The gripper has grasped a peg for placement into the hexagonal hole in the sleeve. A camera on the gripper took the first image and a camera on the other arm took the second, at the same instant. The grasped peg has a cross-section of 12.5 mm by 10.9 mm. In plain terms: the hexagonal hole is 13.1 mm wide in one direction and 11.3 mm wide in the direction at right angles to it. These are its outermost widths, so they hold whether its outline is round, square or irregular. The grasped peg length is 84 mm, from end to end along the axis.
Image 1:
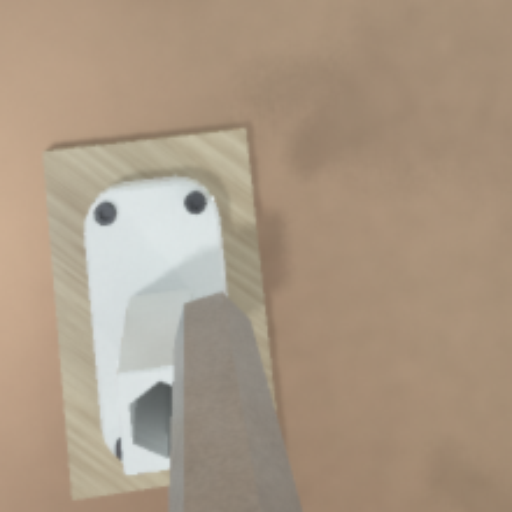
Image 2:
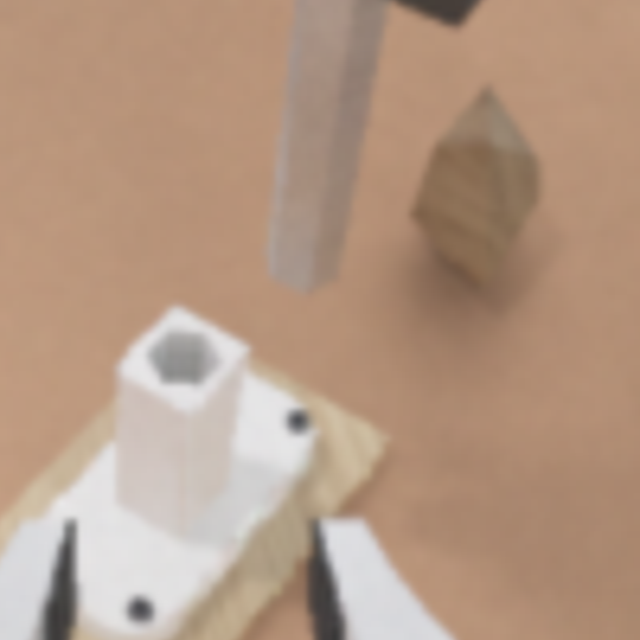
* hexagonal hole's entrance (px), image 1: [163, 419]
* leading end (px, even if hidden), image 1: [212, 329]
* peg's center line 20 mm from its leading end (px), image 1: [219, 391]
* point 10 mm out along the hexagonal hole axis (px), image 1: [163, 452]
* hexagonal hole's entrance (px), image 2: [183, 357]
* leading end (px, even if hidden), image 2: [301, 268]
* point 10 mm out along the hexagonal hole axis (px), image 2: [187, 316]
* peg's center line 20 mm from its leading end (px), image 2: [316, 170]
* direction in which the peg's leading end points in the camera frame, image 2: [-0.04, 0.51, 0.86]
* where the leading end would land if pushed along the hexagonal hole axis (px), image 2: [292, 317]
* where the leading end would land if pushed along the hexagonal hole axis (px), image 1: [207, 303]
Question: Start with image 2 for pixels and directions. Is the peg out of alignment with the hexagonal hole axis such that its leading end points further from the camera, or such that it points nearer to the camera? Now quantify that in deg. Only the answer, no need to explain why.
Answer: 0.8° nearer
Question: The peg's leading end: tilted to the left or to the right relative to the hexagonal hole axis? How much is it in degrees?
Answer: 1.7° right
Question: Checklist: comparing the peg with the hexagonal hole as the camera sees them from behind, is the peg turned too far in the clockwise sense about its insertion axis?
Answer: Yes
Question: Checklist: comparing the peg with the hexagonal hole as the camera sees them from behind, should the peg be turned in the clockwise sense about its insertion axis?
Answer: No
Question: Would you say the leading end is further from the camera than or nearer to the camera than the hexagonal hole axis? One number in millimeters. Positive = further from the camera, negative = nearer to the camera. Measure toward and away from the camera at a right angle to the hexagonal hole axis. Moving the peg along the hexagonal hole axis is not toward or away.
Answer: 12
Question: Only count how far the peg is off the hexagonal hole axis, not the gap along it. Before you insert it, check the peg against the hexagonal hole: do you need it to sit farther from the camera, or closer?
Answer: Closer
